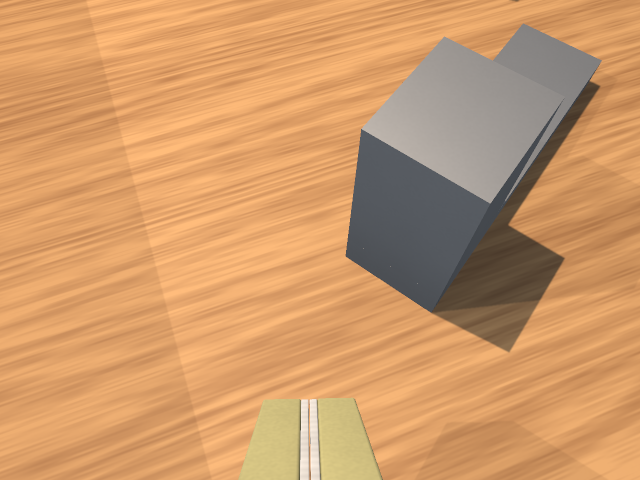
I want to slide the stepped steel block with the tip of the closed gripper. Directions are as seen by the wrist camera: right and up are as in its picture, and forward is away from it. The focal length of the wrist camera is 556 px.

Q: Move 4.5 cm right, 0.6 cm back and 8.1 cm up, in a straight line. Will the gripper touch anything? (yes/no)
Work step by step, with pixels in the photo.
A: Path of the gripper's tip: (309, 453) to (555, 24)
Height above the table: 4.1 cm to 8.6 cm
Nothing is in the way.
Answer: no
